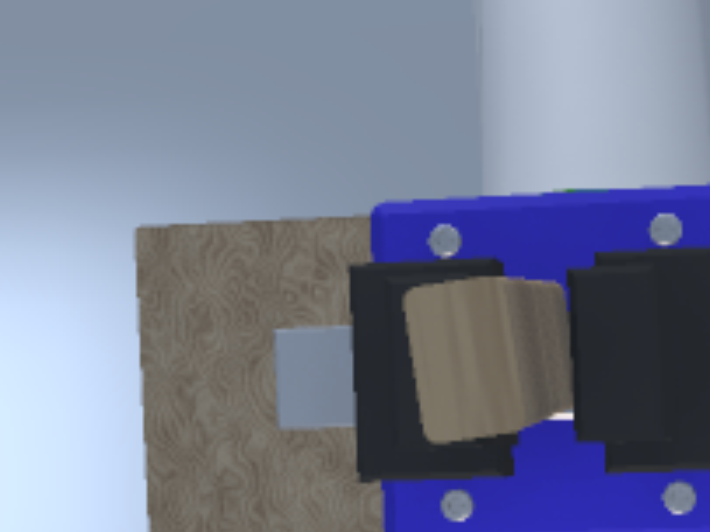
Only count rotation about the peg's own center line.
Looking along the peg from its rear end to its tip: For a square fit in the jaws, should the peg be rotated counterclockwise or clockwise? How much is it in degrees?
counterclockwise, 6.1°
